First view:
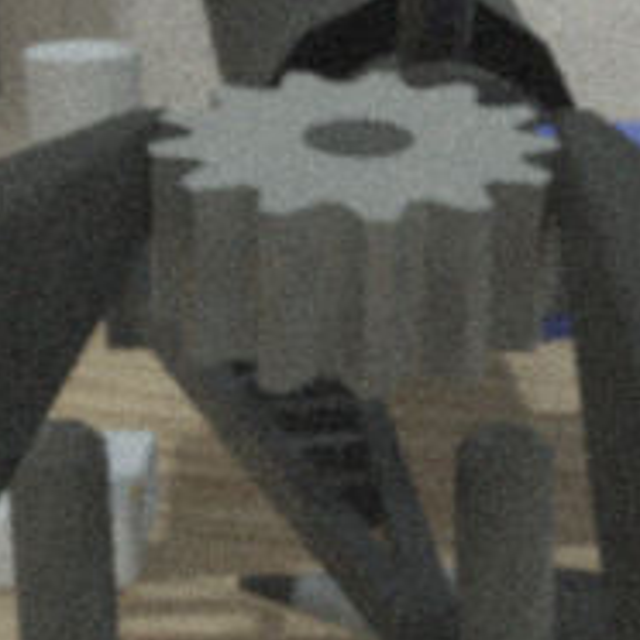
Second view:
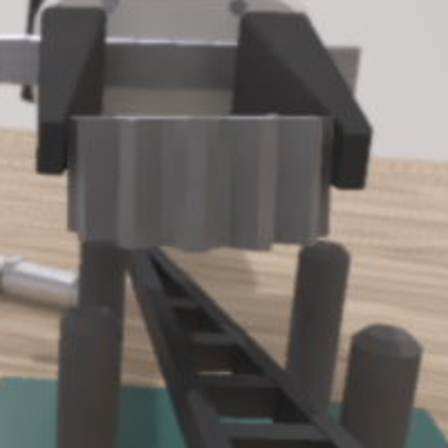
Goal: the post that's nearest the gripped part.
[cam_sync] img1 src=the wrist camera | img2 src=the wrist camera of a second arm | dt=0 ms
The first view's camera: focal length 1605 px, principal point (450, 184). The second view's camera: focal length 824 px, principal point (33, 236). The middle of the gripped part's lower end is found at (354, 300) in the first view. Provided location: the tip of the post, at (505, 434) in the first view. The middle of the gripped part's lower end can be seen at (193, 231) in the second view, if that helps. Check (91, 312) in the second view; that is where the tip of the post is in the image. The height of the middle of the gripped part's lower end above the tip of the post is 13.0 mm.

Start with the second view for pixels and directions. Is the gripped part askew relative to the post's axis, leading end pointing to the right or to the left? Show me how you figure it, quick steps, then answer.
Leading end at (193, 231)
10 mm back along its center line: (195, 158)
If it were straight, that would be at (199, 160)
The difference has a component of 3.7 px to the left
At about 7.47 px/mm, that's 3.7 / 7.47 = 0.5 mm
Its top leans asin(0.5 / 10) = 3° that way, so its leading end points to the right
Answer: right
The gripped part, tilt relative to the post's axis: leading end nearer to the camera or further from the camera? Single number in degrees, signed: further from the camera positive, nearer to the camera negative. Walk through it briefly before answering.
If it were straight, the gripped part would be seen about 74° from end-on
It's seen about 82° from end-on
Its top leans 82 - 74 = 8° further from the camera, so its leading end points nearer to the camera
Answer: -8
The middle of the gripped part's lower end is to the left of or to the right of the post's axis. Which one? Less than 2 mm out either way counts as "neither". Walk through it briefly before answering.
Leading end at (193, 231), post at (91, 312)
Gap along the axis ≈ 13.0 mm
Pushed straight on, it lands at (186, 317)
Its miss has a component of 94.9 px to the right
Scale that way ≈ 7.0 px/mm
Offset = 94.9 / 7.0 = 13.6 mm
Answer: right
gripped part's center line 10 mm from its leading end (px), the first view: (356, 197)
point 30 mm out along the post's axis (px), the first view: (508, 114)
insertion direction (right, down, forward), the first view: [0.00, 0.97, 0.25]
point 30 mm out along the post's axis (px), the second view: (101, 104)
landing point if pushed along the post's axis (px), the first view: (356, 435)
